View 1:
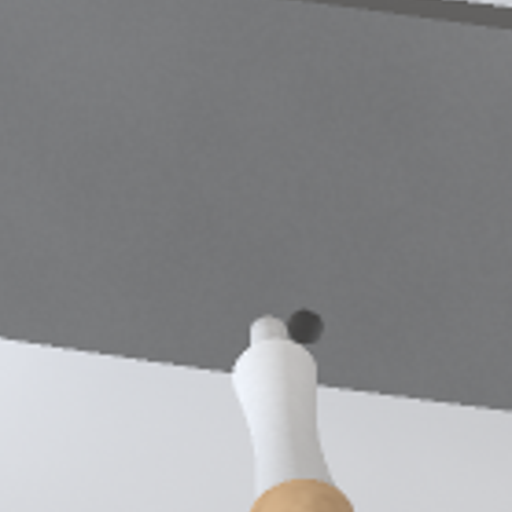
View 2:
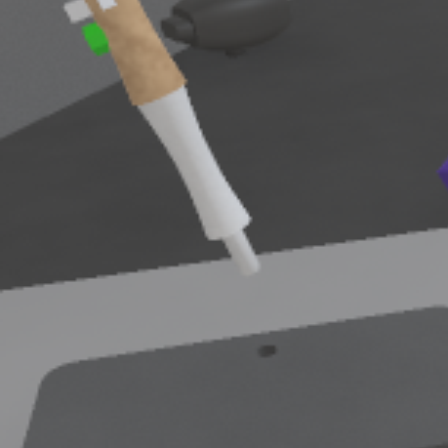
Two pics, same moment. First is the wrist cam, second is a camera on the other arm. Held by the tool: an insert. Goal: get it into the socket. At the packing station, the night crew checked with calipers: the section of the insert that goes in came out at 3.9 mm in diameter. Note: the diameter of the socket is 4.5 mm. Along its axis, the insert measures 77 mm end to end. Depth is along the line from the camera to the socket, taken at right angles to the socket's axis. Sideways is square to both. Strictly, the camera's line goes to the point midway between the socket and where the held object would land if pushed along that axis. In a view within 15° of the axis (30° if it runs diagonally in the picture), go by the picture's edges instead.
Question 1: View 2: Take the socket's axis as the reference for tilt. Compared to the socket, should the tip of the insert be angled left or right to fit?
Left.
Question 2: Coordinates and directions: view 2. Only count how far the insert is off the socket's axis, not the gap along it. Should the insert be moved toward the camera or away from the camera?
away from the camera
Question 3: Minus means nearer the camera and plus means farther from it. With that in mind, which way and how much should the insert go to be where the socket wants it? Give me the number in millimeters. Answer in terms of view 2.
+10 mm
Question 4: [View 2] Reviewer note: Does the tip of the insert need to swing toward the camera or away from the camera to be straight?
The tip needs to swing 5° away from the camera.
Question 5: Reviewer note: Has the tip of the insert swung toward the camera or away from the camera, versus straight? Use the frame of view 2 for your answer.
The tip has swung 5° toward the camera.
